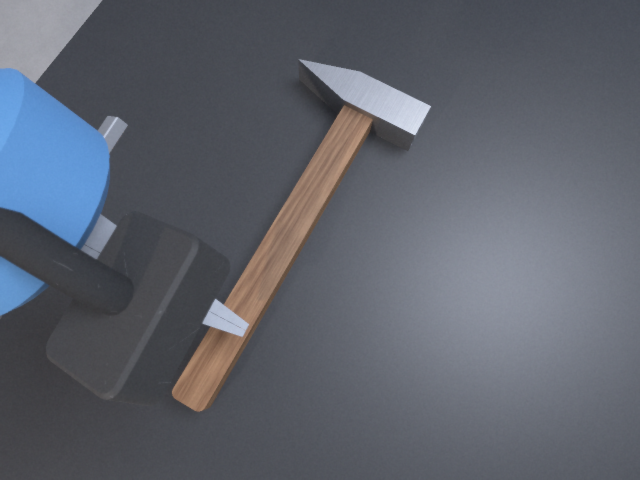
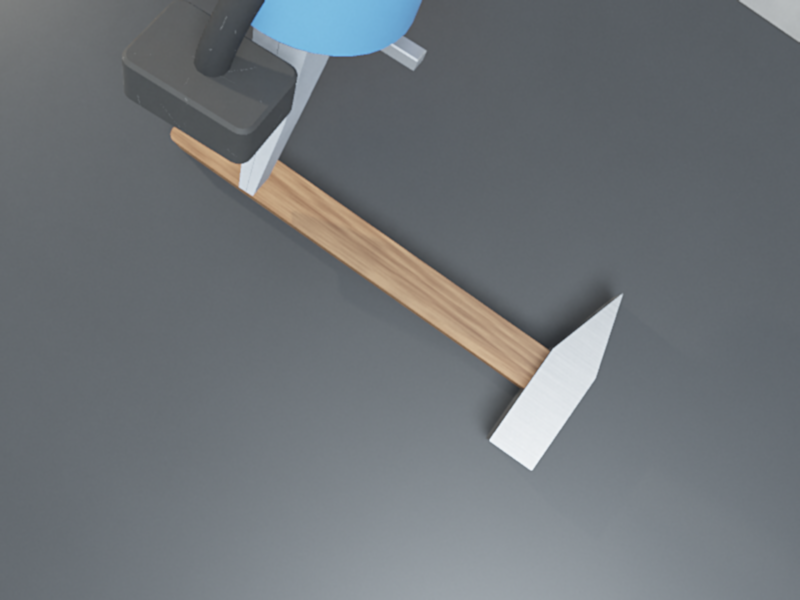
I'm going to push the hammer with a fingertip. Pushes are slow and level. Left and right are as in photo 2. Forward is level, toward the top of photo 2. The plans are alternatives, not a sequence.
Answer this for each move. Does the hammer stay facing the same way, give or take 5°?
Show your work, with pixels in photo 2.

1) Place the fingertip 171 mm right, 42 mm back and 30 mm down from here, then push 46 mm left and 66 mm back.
Center of mass: (526, 370)
Path: (592, 275) to (502, 404)
The line of the push goes through the center of mass.
That leaves almost no lever to turn it.
Answer: Yes

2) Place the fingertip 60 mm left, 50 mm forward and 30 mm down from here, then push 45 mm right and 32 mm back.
Center of mass: (526, 370)
Path: (147, 100) to (233, 161)
Looking along the push, its line passes 2 mm left of the center of mass.
That leaves almost no lever to turn it.
Answer: Yes

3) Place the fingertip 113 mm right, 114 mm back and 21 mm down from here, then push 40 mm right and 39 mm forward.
Center of mass: (526, 370)
Path: (481, 417) to (561, 339)
Looking along the push, its line passes 1 mm right of the center of mass.
That leaves almost no lever to turn it.
Answer: Yes

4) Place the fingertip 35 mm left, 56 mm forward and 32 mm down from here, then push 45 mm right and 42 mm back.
Center of mass: (526, 370)
Path: (195, 90) to (280, 169)
Looking along the push, its line passes 10 mm right of the center of mass.
The fingertip meets that side 82° from head-on, so it slides along it, and the force ends up near the center of mass.
Answer: Yes
